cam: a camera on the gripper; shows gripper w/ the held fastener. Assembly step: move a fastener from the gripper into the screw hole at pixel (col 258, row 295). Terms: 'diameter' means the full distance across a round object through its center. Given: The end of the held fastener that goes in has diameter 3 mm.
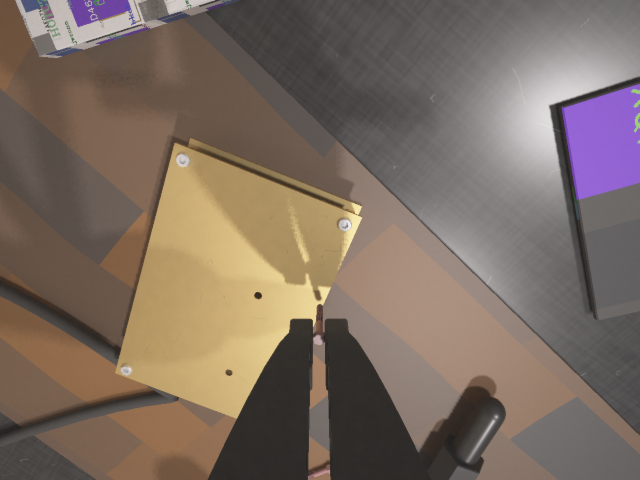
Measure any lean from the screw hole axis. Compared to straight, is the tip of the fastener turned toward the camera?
No

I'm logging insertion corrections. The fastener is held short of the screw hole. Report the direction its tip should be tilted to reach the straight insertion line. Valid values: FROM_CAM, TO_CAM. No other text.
TO_CAM

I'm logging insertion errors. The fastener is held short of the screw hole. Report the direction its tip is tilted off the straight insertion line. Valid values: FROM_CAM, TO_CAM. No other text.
FROM_CAM

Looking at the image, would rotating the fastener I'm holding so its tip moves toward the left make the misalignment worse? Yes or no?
Yes

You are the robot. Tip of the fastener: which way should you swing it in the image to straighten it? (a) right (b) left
a

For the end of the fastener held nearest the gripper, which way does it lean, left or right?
right

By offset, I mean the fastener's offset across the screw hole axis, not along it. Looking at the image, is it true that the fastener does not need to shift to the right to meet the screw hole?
Yes
